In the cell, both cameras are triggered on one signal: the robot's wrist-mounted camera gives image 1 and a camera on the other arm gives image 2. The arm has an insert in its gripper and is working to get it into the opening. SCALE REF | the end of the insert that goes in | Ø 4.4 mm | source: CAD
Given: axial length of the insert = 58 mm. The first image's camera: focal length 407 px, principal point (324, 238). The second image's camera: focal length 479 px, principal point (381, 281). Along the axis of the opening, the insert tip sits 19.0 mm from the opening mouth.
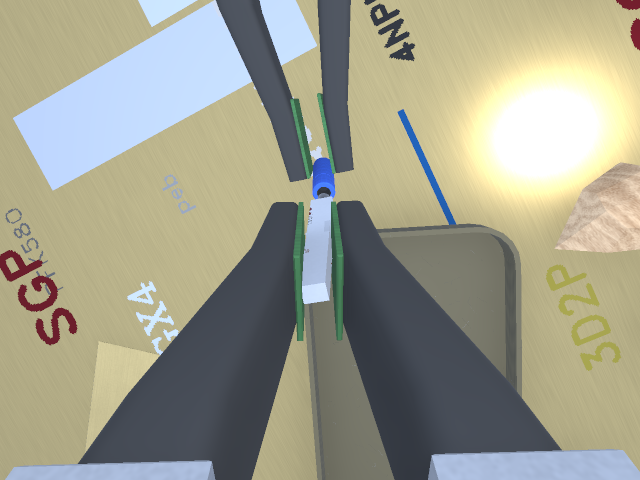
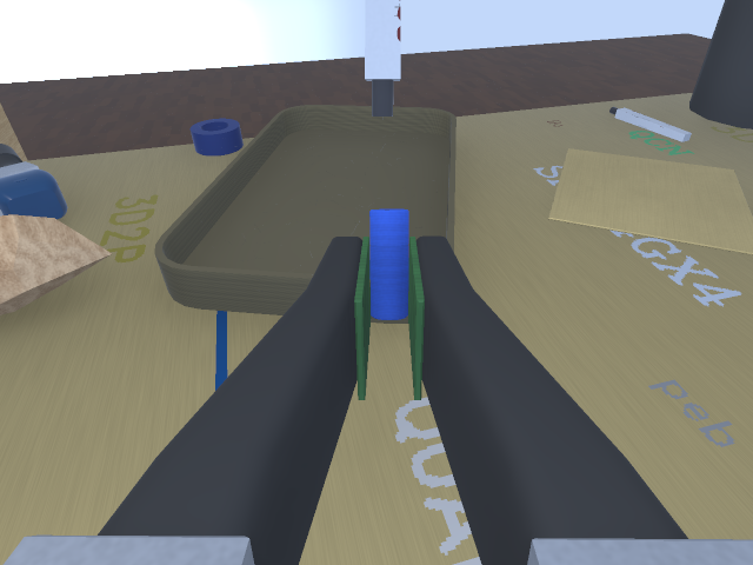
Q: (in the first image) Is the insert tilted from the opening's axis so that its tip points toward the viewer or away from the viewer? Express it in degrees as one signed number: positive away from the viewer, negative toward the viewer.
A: +9

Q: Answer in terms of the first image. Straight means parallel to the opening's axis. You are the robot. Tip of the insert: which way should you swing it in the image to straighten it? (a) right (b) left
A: b

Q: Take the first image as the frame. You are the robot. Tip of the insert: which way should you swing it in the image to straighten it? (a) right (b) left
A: b

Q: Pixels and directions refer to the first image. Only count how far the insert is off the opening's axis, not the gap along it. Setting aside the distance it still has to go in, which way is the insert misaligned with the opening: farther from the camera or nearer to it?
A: Nearer

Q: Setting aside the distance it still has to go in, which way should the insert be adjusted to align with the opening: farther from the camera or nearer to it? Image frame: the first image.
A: Farther
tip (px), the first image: (323, 199)
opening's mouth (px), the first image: (323, 193)
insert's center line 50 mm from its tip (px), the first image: (316, 274)
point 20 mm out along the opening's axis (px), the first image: (324, 220)
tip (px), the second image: (382, 116)
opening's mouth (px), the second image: (389, 209)
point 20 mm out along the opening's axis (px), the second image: (389, 117)
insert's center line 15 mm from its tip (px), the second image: (383, 34)
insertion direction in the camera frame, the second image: [0.01, 0.99, 0.17]
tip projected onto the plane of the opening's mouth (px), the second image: (382, 210)
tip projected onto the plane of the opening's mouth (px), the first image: (323, 174)
